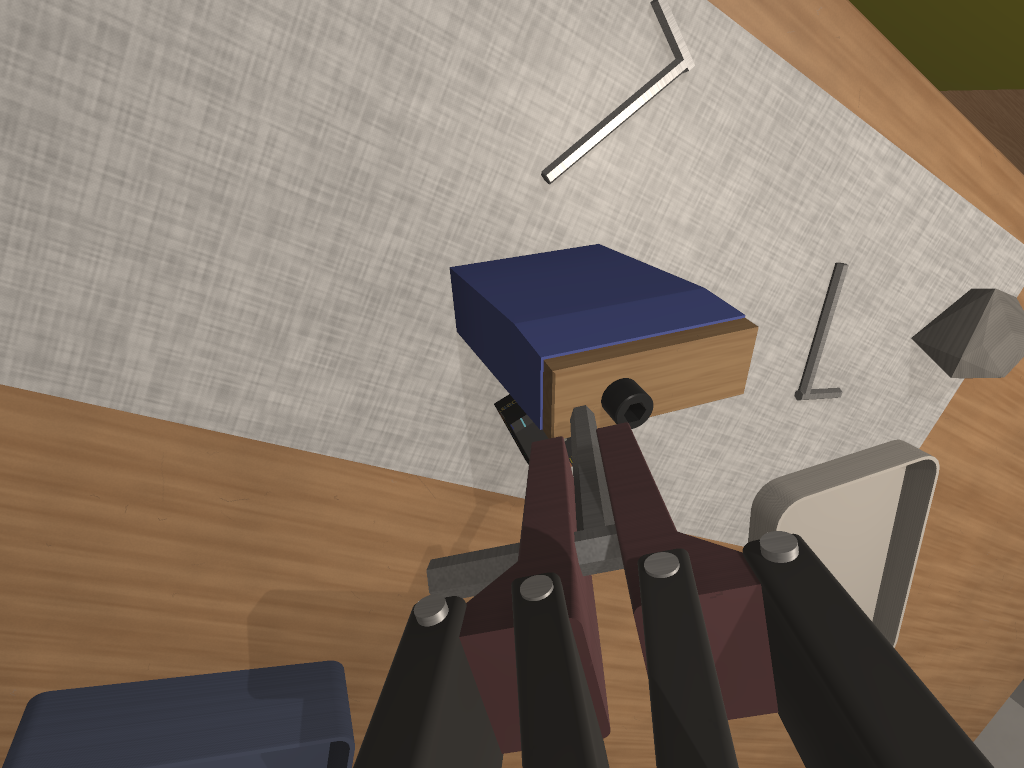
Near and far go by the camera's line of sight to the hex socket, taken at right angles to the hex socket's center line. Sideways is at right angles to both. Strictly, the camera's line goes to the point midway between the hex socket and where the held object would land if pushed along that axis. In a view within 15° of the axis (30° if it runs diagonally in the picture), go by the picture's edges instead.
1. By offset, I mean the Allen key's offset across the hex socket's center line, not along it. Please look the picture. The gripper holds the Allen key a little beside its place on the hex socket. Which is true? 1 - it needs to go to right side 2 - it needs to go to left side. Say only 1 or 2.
1

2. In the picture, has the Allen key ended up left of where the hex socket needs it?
Yes

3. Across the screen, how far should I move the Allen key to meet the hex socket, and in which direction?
12.5 mm to the right

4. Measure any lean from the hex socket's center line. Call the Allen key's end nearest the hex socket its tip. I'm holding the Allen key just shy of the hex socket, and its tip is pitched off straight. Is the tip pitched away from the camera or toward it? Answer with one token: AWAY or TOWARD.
AWAY

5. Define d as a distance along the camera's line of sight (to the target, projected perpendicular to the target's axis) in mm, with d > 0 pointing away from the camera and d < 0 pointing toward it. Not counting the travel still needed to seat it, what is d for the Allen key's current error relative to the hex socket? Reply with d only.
-14.8

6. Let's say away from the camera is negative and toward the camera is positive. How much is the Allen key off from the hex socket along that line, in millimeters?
+14.8 mm

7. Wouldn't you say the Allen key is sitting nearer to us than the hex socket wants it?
Yes

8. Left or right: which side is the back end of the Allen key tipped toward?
Left

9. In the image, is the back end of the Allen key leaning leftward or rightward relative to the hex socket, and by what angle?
Leftward, 7°

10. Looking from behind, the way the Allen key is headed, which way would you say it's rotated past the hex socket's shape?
Counterclockwise.

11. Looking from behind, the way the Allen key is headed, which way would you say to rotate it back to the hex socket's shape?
Clockwise.

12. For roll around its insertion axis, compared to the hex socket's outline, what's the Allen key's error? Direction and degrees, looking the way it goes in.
Counterclockwise 10°
